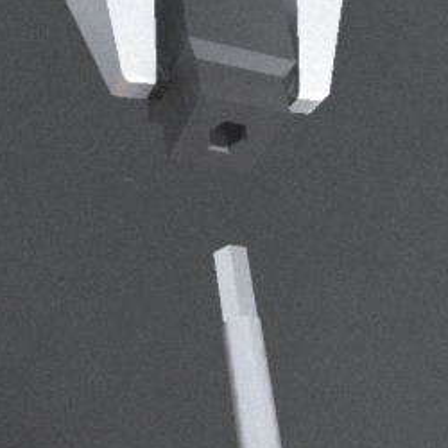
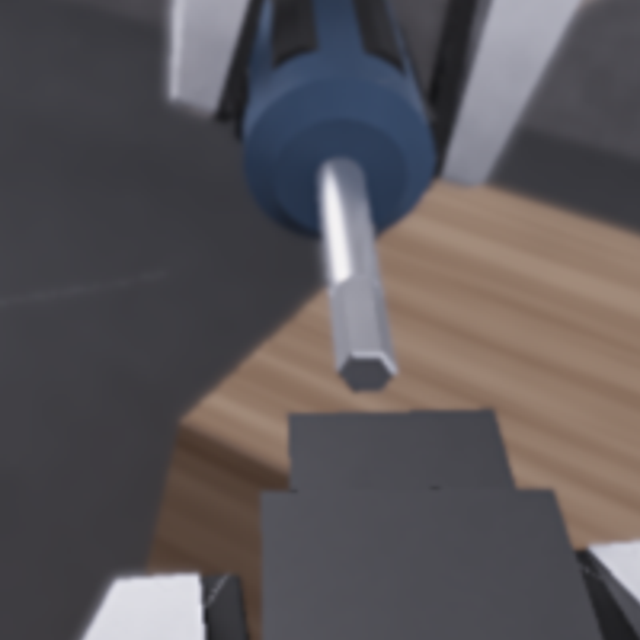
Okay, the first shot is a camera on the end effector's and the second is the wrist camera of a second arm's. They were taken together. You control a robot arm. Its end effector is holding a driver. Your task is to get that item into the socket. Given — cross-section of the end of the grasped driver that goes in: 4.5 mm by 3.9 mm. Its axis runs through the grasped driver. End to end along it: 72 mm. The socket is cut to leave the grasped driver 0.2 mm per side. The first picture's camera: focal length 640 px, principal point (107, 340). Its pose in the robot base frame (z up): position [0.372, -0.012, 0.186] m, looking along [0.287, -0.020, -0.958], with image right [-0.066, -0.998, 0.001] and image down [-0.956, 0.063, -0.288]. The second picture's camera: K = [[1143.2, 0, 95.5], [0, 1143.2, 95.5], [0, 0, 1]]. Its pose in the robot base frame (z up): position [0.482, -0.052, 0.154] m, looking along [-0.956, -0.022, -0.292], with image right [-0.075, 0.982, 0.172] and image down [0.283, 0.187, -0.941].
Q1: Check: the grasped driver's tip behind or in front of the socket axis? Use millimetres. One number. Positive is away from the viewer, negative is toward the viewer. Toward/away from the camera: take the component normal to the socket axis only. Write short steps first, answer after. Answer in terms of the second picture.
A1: The second picture: tip at (367, 374), socket at (391, 482)
The first picture: tip at (230, 253), socket at (226, 137)
Let g be the gap along the axis, d the offset away from the second picture's camera, and s the offset to the right in the second picture
s ≈ -0.6 mm
In the second picture it looks 7.7 mm out along the axis: 0.69 g - 0.72 d = 7.7
In the first picture it looks 13.6 mm out along the axis: 0.74 g + 0.54 d - 0.4 s = 13.6
Solving: g = 15.2 mm, d = 3.9 mm
Answer: 3.9
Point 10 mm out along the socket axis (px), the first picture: (237, 199)
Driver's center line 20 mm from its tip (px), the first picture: (253, 404)
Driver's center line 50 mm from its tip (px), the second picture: (327, 92)
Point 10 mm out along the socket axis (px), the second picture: (376, 377)
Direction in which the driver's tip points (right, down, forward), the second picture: [-0.12, 0.43, -0.90]
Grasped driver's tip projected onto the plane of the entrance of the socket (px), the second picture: (389, 530)
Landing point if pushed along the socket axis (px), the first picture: (215, 158)
